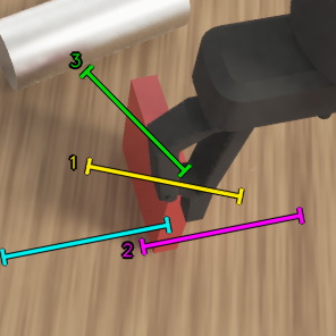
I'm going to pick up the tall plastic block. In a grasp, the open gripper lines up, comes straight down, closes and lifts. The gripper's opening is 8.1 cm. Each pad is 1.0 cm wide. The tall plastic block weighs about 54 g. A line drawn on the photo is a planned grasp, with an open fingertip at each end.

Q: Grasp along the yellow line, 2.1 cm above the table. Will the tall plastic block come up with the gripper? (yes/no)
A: yes
